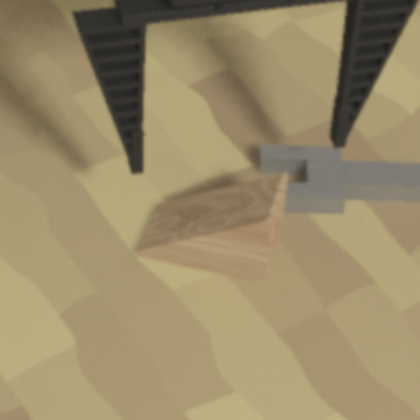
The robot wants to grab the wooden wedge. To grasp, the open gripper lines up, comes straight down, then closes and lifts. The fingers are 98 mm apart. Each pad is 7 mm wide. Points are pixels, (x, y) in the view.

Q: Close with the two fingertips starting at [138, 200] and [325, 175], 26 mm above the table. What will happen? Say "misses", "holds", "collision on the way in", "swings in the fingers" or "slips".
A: slips
